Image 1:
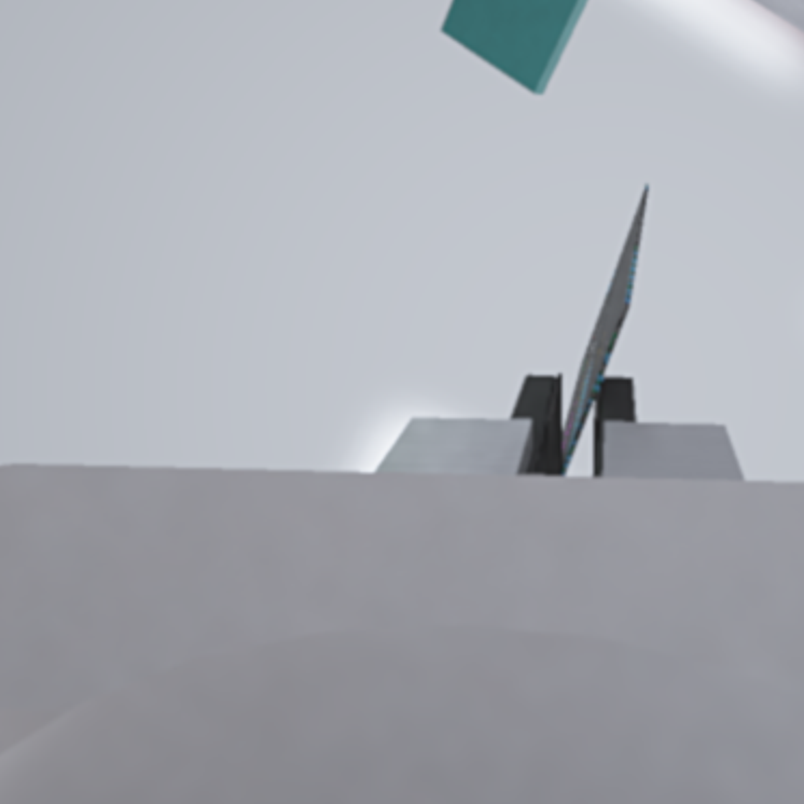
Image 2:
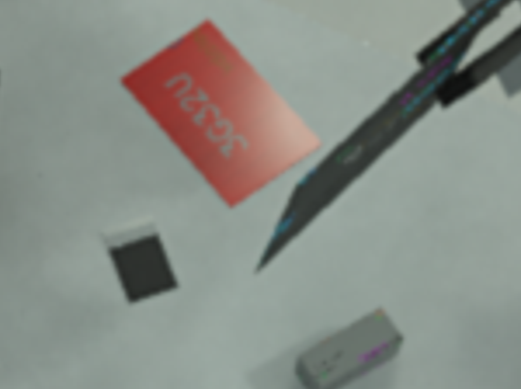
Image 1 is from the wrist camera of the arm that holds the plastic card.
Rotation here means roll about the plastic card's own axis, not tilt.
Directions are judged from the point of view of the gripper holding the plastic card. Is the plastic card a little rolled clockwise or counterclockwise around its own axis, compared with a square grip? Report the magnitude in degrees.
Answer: 18° clockwise
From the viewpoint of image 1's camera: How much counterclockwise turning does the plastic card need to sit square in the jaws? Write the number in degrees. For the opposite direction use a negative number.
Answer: 18
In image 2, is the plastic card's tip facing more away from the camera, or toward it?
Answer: toward
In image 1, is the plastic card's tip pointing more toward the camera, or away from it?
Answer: away
